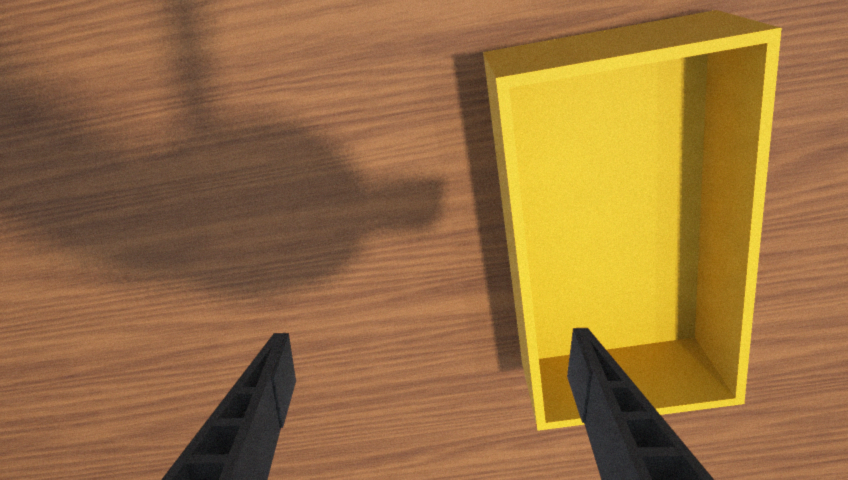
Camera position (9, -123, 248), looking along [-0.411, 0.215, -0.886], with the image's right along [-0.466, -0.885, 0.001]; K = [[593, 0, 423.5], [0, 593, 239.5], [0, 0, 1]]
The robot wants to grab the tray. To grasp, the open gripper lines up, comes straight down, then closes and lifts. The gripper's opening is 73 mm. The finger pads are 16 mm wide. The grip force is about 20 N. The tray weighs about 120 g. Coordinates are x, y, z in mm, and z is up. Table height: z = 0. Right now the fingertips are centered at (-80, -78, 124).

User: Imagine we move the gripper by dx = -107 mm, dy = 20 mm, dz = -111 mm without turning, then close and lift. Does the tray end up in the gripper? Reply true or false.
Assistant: false

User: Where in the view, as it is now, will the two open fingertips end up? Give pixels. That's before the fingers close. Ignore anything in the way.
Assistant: (419, 379) and (562, 377)

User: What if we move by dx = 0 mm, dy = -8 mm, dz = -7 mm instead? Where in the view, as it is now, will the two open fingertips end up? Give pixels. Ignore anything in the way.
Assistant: (321, 330) and (590, 325)

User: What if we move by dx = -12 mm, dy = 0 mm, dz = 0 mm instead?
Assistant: (316, 387) and (585, 382)

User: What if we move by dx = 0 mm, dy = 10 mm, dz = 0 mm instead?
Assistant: (261, 371) and (534, 366)

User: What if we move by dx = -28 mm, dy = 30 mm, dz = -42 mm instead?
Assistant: (288, 369) and (492, 365)
